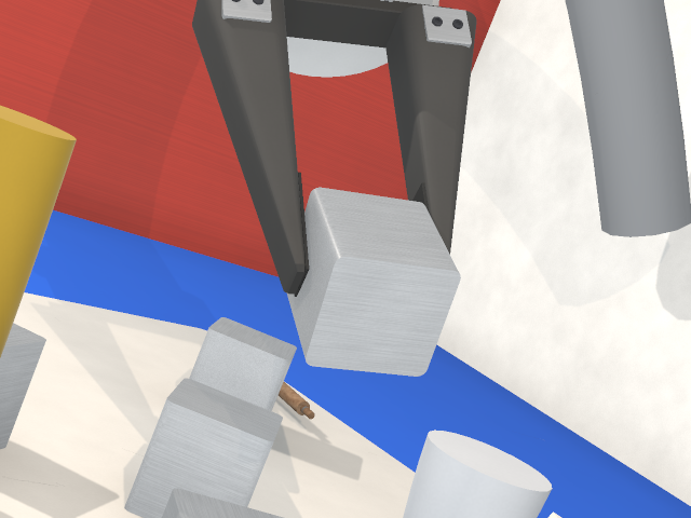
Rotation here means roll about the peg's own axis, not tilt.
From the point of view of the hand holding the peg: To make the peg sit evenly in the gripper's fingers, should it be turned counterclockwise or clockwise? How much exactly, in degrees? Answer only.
4° clockwise
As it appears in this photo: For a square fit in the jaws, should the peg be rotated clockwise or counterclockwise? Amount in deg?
4° counterclockwise
